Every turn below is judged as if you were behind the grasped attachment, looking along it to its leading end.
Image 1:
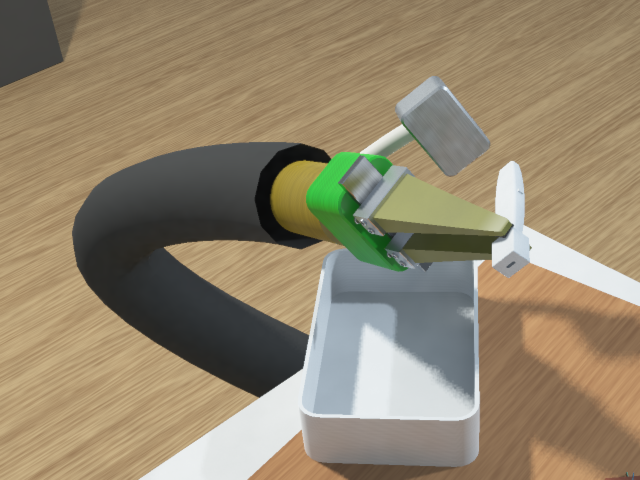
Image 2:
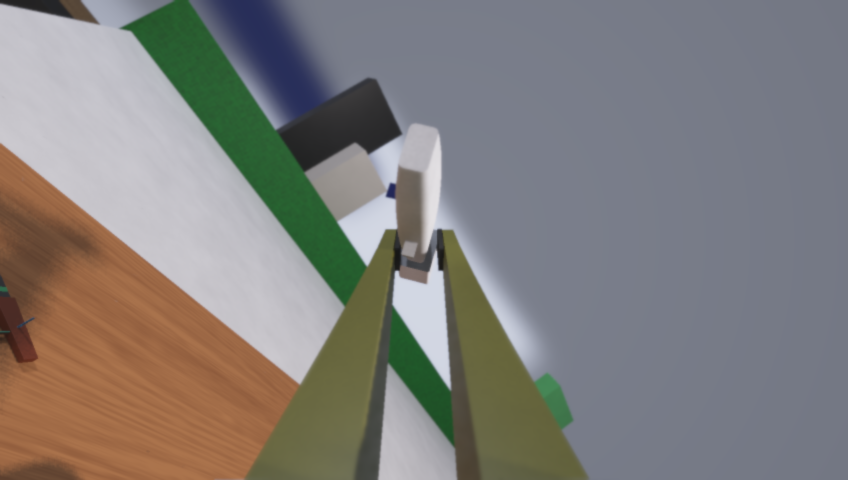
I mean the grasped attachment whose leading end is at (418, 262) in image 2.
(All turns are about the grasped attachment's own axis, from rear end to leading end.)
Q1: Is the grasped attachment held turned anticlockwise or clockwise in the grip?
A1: clockwise

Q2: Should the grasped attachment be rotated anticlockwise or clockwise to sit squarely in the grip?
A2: anticlockwise
